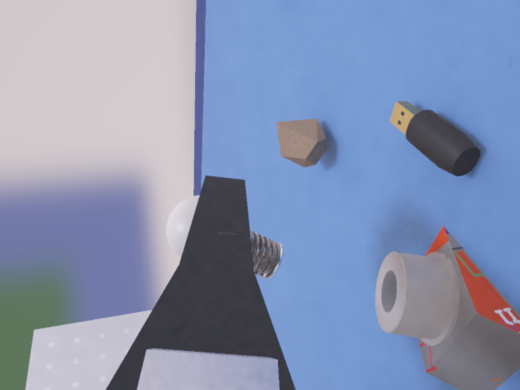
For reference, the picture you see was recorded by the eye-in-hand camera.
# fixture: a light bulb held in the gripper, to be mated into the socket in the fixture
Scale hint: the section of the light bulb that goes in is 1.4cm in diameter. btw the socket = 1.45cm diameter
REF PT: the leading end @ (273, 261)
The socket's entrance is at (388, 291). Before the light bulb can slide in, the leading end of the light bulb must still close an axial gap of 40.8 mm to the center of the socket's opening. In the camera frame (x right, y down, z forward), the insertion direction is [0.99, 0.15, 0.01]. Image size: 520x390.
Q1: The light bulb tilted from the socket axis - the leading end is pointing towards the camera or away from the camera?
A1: Away

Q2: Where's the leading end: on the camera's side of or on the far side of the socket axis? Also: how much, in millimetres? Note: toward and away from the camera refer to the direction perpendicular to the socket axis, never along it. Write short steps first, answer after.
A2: Leading end at (273, 261), socket at (388, 291)
Gap along the axis ≈ 40.8 mm
Pushed straight in, it lands at (385, 278)
Its miss has a component of 4.0 px away from the camera
Scale that way ≈ 1.04 px/mm
Offset = 4.0 / 1.04 = 3.8 mm
=> Far side, 3.8 mm

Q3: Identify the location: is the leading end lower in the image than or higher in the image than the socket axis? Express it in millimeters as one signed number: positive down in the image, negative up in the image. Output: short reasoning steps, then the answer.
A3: Leading end at (273, 261), socket at (388, 291)
Gap along the axis ≈ 40.8 mm
Pushed straight in, it lands at (385, 278)
Its miss has a component of 12.1 px up in the image
Scale that way ≈ 2.87 px/mm
Offset = 12.1 / 2.87 = 4.2 mm
=> -4.2

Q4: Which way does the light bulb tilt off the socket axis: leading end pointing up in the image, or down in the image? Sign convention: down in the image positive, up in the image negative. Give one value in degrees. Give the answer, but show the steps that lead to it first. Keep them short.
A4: Leading end at (273, 261)
30 mm back along its center line: (198, 228)
If it were straight, that would be at (190, 248)
The difference has a component of 20.5 px up in the image
At about 2.9 px/mm, that's 20.5 / 2.9 = 7.1 mm
Its tail end leans asin(7.1 / 30) = 14° that way, so its leading end points down in the image
=> 14
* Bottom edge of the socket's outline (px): (386, 312)
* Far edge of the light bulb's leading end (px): (266, 259)
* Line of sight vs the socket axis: 70°
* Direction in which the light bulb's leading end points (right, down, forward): [0.86, 0.42, 0.30]
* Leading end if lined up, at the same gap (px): (272, 273)
